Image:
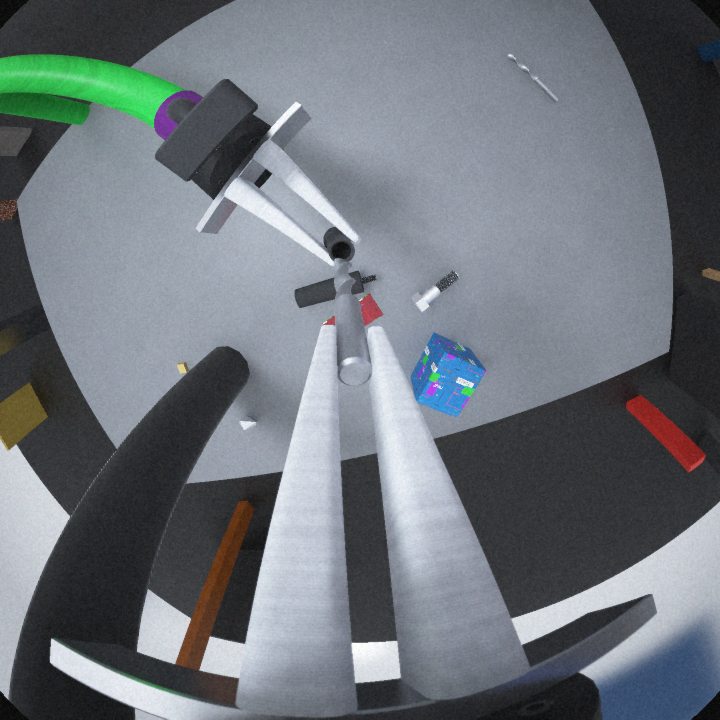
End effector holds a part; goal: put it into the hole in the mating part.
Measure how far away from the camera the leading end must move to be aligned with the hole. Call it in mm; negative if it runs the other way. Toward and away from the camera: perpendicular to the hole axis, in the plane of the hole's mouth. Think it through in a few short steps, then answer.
Leading end at x=342, y=263, hole at x=341, y=251
Gap along the axis ≈ 8.4 mm
Pushed straight in, it lands at x=341, y=259
Its miss has a component of 7.2 px further from the camera
Scale that way ≈ 1.64 px/mm
Offset = 7.2 / 1.64 = 4.4 mm
=> -4.4
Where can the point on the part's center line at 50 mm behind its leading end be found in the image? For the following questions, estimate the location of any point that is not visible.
x=346, y=300
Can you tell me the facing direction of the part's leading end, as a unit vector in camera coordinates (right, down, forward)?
[-0.08, -0.58, 0.81]
